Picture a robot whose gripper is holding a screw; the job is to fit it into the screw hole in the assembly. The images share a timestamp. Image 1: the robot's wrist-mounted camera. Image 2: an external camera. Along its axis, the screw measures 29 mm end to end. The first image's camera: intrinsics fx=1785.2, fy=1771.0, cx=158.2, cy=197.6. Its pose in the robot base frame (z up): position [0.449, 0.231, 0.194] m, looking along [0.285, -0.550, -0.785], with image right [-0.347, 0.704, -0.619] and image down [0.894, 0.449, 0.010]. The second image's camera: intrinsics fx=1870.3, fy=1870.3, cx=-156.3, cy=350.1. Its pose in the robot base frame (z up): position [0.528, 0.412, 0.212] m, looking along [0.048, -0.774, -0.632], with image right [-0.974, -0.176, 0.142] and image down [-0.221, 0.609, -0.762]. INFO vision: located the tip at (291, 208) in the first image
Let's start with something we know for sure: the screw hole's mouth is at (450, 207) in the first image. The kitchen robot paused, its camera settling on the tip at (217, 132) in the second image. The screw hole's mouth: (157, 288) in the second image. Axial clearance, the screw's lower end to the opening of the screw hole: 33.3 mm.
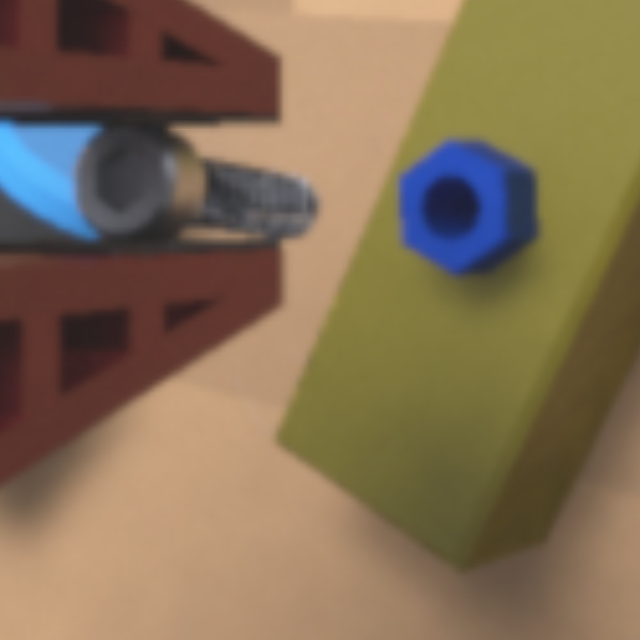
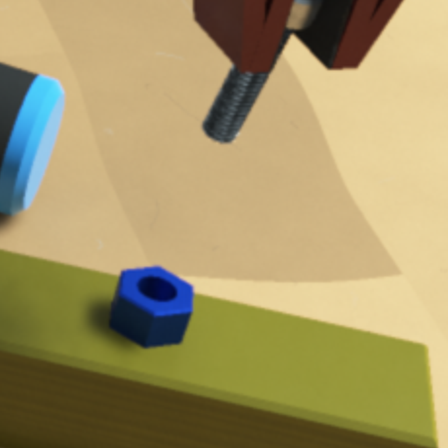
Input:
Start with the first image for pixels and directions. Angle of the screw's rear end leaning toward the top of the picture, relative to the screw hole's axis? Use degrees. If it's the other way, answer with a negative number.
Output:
+5
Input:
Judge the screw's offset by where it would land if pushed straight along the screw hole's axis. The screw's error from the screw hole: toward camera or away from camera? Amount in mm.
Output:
Toward camera, 2 mm.
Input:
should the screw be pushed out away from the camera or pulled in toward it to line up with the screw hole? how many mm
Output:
pushed out away from the camera, 2 mm
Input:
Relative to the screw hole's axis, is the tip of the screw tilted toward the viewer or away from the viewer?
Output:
Away
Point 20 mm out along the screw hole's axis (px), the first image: (348, 210)
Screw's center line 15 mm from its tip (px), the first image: (210, 194)
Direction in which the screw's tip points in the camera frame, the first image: [0.51, 0.08, 0.86]
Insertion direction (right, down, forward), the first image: [0.62, -0.01, 0.79]
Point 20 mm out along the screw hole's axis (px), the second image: (187, 192)
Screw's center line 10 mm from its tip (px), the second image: (243, 83)
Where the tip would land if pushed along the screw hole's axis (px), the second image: (165, 297)
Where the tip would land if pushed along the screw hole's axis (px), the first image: (470, 203)
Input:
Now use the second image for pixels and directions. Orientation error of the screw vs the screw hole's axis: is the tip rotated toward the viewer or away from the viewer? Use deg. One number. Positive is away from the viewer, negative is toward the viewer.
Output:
+3
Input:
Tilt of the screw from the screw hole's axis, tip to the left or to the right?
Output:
Left
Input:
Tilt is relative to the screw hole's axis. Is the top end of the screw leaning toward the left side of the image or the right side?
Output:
Right side
